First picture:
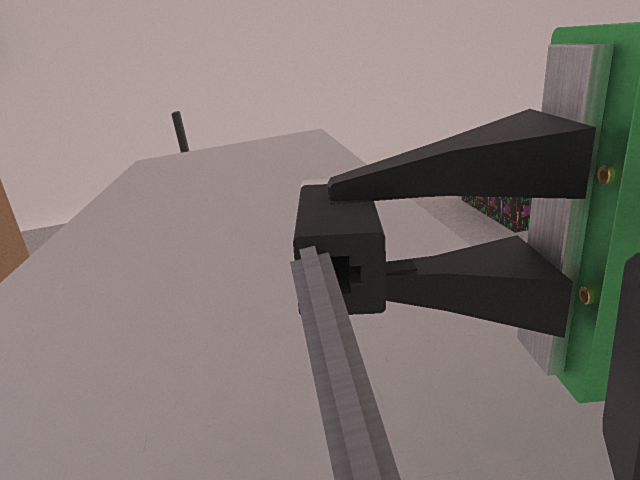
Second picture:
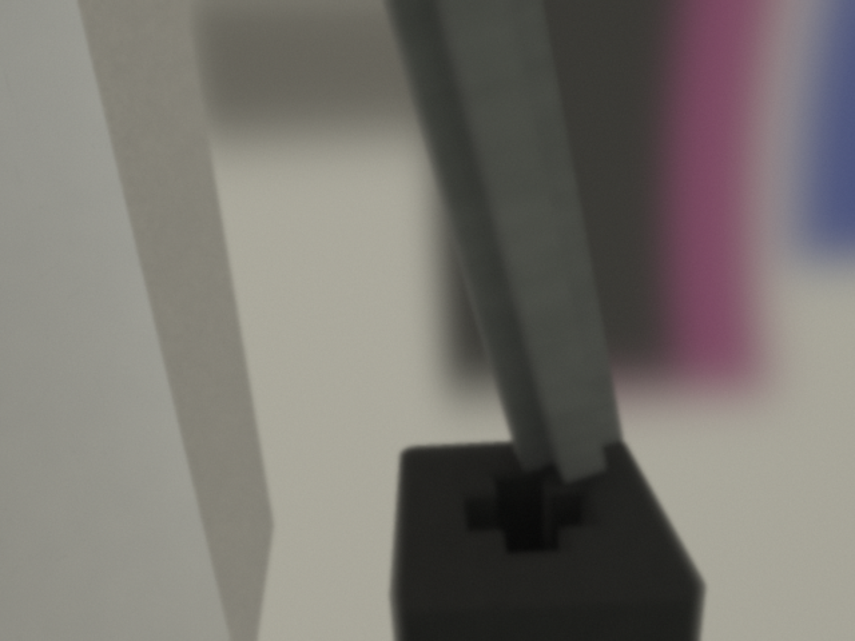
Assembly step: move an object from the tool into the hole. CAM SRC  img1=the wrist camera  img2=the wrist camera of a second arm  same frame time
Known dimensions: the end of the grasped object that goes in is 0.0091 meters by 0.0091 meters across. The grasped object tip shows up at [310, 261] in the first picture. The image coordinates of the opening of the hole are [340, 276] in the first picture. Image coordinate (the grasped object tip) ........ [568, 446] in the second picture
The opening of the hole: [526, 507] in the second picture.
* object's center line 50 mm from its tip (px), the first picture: [362, 462]
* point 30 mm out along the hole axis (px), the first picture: [346, 350]
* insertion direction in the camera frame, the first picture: [0.01, -0.37, 0.93]
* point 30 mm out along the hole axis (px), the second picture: [523, 126]
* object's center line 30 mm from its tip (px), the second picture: [490, 124]
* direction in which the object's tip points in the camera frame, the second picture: [0.28, 0.84, 0.46]
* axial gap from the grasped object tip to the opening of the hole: 1 mm
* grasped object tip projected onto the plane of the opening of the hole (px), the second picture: [567, 459]
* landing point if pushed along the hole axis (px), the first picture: [310, 259]
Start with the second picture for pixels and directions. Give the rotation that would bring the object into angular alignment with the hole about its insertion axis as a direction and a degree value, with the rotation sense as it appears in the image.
clockwise 8 deg
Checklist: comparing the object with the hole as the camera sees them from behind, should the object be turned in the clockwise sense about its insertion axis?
Yes
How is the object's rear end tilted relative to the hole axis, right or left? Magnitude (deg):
left, 11 deg
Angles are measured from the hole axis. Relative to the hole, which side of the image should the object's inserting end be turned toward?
Left
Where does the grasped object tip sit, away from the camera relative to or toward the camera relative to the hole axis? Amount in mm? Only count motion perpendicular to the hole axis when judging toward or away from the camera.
away, 8 mm
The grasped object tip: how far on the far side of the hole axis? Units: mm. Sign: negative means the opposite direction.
8
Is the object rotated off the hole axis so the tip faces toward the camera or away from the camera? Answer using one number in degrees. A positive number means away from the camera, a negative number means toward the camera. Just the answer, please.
12
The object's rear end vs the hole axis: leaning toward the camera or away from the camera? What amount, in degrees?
toward, 12 deg
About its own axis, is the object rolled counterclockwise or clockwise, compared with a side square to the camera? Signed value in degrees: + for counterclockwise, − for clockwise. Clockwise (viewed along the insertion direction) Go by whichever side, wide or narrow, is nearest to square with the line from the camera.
11
